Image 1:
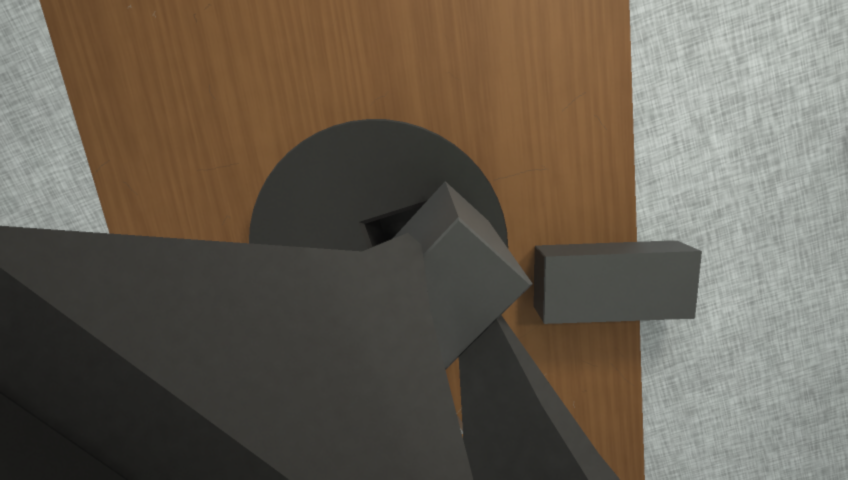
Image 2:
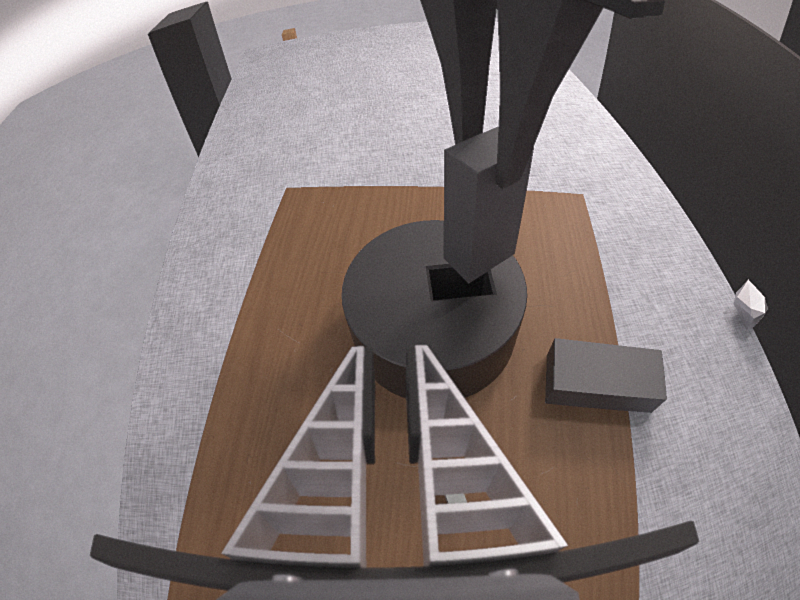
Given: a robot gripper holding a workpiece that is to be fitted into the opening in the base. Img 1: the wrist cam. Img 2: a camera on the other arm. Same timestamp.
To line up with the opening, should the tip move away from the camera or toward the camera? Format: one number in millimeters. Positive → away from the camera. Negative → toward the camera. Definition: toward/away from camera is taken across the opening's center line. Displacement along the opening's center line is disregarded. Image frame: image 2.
-5.4
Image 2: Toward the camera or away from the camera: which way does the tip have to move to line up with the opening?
Toward
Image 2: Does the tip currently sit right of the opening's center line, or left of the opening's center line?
Right
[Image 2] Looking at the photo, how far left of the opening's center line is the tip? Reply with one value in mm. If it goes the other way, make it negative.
-11.1
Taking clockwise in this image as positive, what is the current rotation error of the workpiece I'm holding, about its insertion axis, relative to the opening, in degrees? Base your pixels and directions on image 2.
-30°
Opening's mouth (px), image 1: [412, 237]
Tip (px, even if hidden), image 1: [435, 234]
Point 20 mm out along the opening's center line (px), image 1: [411, 248]
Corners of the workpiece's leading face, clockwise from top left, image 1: [445, 182], [486, 220], [426, 283], [385, 247]
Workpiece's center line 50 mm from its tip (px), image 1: [438, 267]
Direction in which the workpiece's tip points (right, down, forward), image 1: [0.01, -0.23, 0.97]
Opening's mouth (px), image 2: [460, 280]
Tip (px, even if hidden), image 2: [479, 256]
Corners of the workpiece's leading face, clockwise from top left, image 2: [444, 259], [488, 233], [513, 254], [468, 282]
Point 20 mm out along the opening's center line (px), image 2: [461, 261]
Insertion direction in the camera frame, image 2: [0.07, 0.57, 0.82]
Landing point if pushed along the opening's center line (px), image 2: [477, 275]
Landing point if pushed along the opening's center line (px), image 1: [434, 225]
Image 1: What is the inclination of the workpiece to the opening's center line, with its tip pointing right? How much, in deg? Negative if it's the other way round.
0
